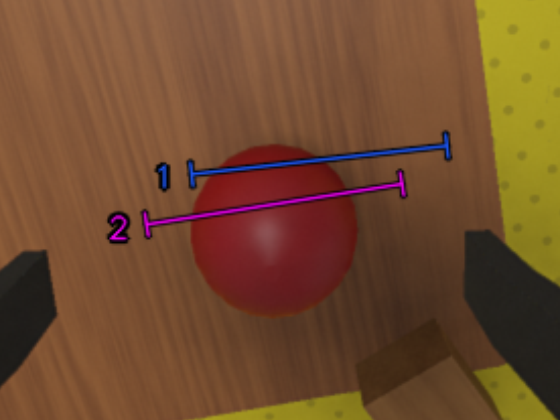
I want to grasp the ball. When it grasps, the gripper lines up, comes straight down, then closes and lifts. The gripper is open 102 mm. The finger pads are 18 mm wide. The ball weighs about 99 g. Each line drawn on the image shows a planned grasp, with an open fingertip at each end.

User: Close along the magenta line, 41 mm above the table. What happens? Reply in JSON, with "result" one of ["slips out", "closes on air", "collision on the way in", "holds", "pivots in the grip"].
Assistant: {"result": "holds"}
